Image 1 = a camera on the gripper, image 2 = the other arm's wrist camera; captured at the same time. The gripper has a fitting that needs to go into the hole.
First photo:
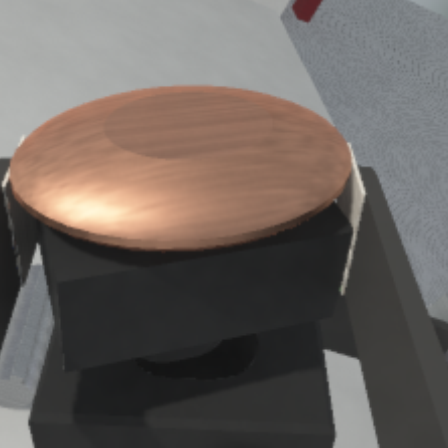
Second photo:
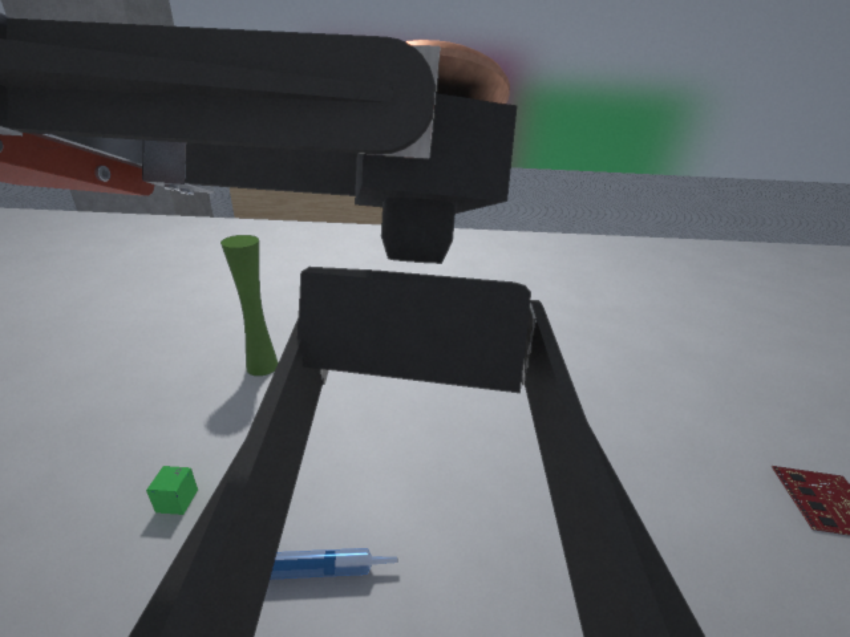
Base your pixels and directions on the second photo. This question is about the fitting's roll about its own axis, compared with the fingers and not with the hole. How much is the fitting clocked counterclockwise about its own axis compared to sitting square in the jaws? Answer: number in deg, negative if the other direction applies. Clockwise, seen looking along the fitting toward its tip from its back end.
18.6
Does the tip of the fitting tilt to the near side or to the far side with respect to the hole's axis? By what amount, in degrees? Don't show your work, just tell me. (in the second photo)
Far side, 2.8°
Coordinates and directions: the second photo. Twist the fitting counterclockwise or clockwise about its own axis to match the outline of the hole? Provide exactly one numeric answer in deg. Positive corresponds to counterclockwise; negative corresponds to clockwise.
-19.9
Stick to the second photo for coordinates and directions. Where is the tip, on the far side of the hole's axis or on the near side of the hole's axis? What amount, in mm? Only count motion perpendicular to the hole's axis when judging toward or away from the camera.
Far side, 3.9 mm
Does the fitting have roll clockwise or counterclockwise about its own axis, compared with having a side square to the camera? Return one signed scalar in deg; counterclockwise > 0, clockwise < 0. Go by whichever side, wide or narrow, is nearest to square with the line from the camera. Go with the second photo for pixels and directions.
9.4
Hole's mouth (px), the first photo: (192, 337)
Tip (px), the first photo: (174, 331)
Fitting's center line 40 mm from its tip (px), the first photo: (186, 170)
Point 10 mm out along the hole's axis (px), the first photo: (193, 304)
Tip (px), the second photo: (414, 261)
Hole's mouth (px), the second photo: (416, 274)
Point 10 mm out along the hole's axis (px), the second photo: (419, 236)
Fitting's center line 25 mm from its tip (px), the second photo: (420, 166)
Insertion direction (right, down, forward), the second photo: [-0.08, 0.99, 0.11]
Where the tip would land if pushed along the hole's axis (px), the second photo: (413, 273)
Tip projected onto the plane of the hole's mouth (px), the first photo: (174, 342)
